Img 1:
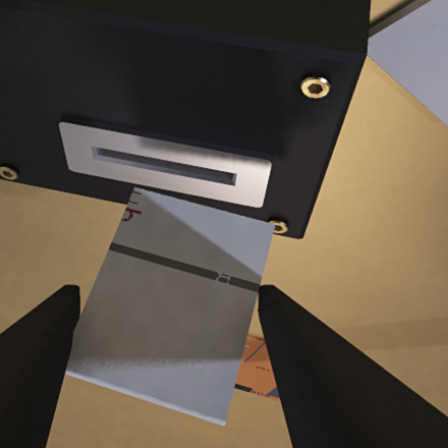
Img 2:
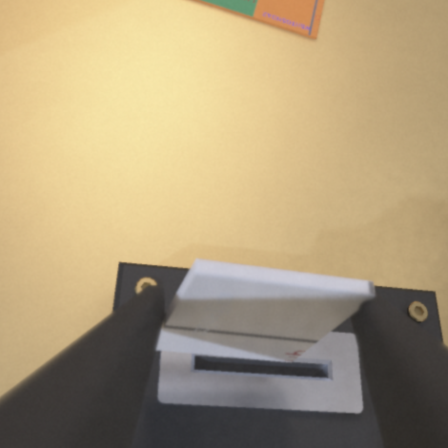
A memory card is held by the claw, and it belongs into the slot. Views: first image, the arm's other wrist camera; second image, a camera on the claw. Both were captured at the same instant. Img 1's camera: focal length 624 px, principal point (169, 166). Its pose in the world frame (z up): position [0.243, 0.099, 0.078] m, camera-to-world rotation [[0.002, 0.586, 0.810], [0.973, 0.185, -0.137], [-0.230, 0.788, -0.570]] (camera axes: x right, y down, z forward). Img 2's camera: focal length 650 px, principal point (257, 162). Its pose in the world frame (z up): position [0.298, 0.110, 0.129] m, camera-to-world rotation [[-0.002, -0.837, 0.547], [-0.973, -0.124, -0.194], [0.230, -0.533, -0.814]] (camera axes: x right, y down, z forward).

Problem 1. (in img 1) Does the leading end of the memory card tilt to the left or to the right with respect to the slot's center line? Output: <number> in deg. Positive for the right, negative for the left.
4

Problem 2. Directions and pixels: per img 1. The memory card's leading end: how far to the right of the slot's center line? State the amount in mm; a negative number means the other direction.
8.5

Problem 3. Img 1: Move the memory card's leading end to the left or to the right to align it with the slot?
Left
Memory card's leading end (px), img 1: (203, 208)
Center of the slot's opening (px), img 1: (163, 166)
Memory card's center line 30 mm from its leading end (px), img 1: (144, 382)
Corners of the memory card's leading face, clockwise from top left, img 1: (134, 186), (275, 223), (273, 230), (135, 193)
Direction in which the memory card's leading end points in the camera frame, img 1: [0.30, -0.77, 0.56]
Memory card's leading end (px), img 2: (223, 350)
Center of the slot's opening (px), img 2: (263, 365)
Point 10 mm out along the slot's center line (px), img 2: (277, 349)
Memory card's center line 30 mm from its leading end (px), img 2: (283, 283)
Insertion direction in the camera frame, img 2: [-0.23, 0.53, 0.81]
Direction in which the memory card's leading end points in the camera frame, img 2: [-0.30, 0.52, 0.80]
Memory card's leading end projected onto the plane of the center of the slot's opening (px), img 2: (215, 361)
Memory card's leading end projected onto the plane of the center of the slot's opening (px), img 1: (211, 176)
